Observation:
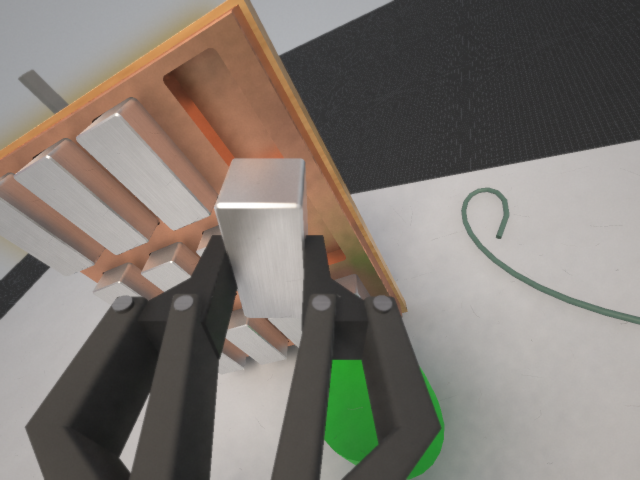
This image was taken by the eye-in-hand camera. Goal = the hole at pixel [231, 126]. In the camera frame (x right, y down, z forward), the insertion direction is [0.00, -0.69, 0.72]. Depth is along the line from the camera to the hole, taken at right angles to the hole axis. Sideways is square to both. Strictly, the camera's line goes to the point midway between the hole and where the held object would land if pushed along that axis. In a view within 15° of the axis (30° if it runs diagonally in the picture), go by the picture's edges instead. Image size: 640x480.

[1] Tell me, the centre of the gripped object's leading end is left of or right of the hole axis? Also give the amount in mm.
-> right, 26.3 mm

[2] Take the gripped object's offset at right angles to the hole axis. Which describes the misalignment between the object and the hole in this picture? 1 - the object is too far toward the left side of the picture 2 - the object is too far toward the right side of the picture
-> 2
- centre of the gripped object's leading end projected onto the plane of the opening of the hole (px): (284, 166)

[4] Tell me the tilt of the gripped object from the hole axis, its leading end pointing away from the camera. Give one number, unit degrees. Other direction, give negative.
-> 0
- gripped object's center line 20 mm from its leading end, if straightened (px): (270, 260)

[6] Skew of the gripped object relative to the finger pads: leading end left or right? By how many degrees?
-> 0°

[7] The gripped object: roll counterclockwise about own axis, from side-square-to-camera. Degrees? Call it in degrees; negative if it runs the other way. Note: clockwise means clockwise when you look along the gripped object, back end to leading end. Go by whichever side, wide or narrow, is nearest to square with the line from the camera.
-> 12
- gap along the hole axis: 38.8 mm

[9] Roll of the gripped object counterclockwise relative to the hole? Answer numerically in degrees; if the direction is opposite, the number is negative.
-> -26

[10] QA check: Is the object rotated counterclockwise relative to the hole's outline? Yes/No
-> No

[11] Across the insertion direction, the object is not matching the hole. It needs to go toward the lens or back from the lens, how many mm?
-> Toward the lens, 10.2 mm.
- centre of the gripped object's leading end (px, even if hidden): (276, 221)
